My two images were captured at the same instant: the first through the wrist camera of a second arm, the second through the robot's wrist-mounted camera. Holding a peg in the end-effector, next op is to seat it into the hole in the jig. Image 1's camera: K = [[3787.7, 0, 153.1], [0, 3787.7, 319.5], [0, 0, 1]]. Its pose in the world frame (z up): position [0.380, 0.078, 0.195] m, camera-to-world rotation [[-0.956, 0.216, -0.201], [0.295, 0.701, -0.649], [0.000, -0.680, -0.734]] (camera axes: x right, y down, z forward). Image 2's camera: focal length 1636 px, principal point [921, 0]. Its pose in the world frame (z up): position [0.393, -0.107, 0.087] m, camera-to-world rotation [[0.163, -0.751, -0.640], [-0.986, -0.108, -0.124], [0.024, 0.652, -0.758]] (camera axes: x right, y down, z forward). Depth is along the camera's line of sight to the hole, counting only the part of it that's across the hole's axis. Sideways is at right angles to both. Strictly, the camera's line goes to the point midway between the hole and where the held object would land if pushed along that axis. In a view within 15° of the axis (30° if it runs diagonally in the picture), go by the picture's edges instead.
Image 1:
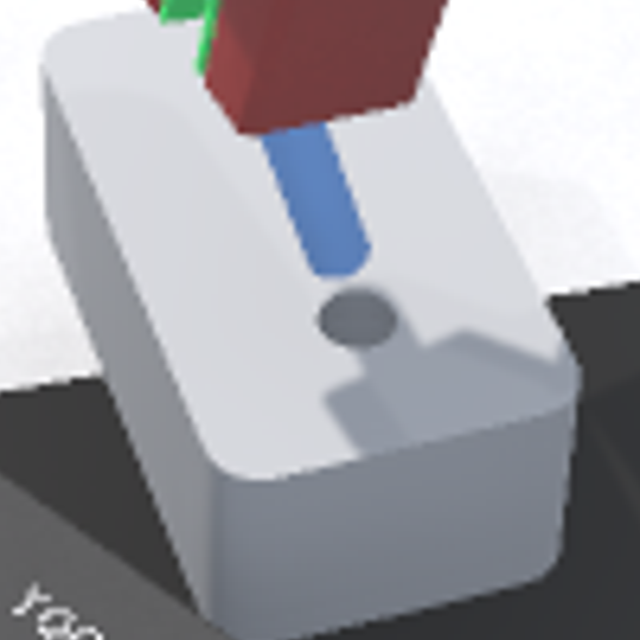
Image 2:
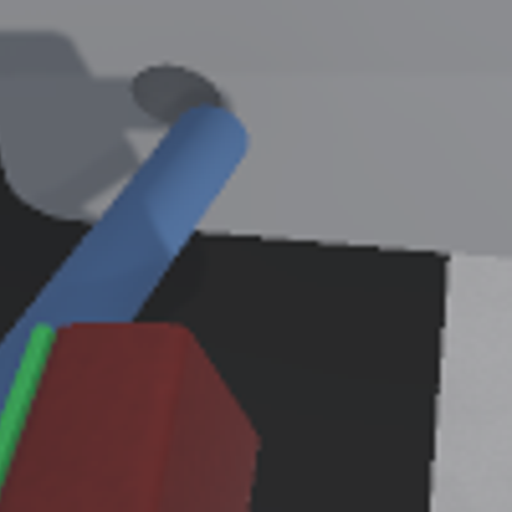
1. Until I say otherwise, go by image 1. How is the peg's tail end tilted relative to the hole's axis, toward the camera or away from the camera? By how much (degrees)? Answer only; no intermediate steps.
Toward, 8°
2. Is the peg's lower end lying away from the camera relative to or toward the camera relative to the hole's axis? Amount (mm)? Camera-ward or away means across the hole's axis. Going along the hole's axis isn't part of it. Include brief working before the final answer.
Image 1: leading end at [338, 252], hole at [357, 319]
Image 2: leading end at [211, 137], hole at [176, 96]
Let g be the gap along the axis, d the offset away from image 1's camera, and s the offset to the right in image 1
s ≈ -1.4 mm
In image 1 it looks 4.2 mm out along the axis: 0.68 g + 0.73 d = 4.2
In image 2 it looks 2.6 mm across the axis (right is positive): 1.0 d + 0.02 s = 2.6
Solving: g = 3.4 mm, d = 2.6 mm
Answer: Away, 2.6 mm
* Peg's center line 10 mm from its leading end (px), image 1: [303, 158]
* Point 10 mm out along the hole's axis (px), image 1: [363, 210]
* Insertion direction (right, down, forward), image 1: [0.00, 0.68, 0.73]
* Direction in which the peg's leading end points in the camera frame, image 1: [0.25, 0.57, 0.78]
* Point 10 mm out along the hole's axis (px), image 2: [117, 224]
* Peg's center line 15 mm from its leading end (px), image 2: [101, 287]
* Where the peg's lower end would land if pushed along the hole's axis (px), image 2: [228, 97]
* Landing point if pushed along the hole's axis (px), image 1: [336, 288]
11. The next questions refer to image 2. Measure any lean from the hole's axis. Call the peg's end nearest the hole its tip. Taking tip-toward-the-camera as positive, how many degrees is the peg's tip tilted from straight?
-14 degrees
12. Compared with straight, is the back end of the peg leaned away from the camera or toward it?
Toward the camera
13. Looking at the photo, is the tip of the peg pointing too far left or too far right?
It's pointing too far right.
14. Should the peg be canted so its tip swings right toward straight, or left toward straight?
Left
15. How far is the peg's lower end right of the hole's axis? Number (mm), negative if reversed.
2.6
